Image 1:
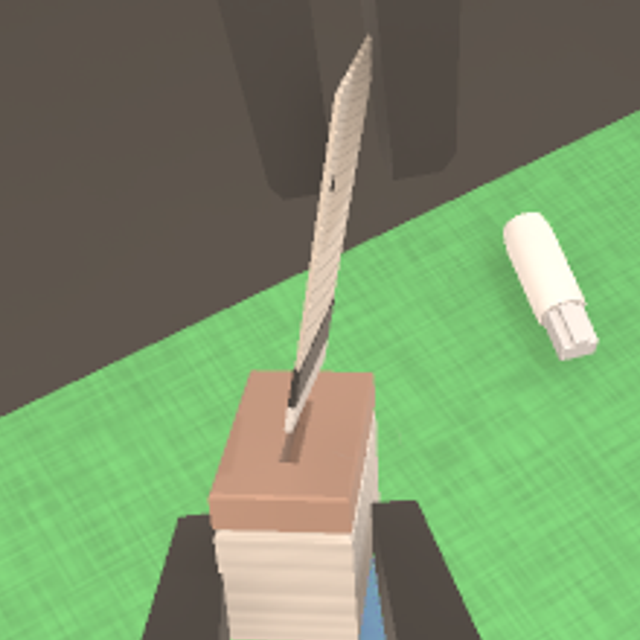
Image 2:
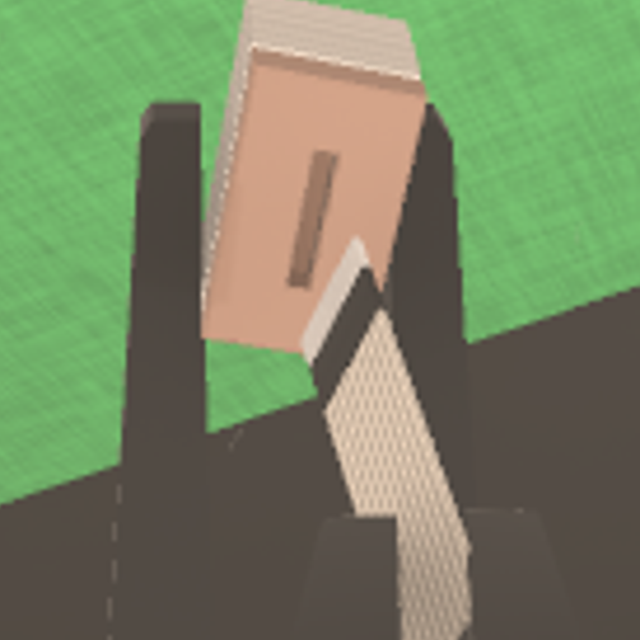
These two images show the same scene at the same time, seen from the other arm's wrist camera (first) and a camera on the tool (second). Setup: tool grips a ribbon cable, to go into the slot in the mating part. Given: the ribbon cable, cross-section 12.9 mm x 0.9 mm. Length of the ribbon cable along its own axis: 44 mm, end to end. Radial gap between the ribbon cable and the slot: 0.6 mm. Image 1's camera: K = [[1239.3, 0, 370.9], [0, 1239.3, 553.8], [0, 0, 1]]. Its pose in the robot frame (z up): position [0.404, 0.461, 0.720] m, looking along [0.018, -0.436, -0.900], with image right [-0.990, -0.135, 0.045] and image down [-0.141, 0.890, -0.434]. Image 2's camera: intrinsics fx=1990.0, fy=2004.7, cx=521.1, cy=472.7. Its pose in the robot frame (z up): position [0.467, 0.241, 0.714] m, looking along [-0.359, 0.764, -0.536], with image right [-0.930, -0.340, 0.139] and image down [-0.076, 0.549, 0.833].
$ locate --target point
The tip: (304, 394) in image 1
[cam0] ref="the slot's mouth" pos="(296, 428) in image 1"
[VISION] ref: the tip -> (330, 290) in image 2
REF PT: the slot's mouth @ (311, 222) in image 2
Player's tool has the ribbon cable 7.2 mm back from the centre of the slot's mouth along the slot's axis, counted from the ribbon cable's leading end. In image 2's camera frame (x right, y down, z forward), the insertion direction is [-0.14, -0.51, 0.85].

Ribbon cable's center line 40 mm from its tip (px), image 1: (352, 94)
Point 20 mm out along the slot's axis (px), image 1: (282, 281)
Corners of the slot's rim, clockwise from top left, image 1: (295, 398), (312, 398), (296, 461), (278, 461)
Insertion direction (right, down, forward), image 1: [0.04, 0.78, 0.63]
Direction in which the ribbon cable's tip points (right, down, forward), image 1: [-0.15, 0.59, 0.79]
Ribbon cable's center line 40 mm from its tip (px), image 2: (437, 611)
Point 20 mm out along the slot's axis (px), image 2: (323, 315)
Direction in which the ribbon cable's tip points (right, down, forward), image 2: [-0.28, -0.71, 0.65]
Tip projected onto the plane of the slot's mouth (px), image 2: (325, 258)
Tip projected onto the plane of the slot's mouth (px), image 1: (308, 444)
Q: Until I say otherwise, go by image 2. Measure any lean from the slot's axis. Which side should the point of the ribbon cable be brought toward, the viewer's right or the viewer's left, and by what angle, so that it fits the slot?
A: The viewer's right, 8°
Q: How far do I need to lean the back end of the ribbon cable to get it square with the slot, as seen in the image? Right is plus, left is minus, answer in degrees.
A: -8°
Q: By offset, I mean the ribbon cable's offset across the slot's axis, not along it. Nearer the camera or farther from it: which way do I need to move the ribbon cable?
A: Nearer the camera.
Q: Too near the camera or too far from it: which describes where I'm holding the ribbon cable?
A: Too far from it.
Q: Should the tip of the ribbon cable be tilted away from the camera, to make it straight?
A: Yes
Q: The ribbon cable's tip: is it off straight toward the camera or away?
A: Toward, by 16°.
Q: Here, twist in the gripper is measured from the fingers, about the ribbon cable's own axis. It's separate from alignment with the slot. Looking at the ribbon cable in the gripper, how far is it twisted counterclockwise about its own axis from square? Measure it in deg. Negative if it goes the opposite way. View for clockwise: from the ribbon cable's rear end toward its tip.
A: -27
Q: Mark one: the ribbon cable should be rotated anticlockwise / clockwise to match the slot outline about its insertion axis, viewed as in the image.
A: anticlockwise
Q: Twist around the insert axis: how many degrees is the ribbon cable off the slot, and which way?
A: 9°, clockwise
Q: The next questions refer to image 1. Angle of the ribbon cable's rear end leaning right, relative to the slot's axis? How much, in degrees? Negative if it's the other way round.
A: 10
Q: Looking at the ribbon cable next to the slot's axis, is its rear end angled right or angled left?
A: Right
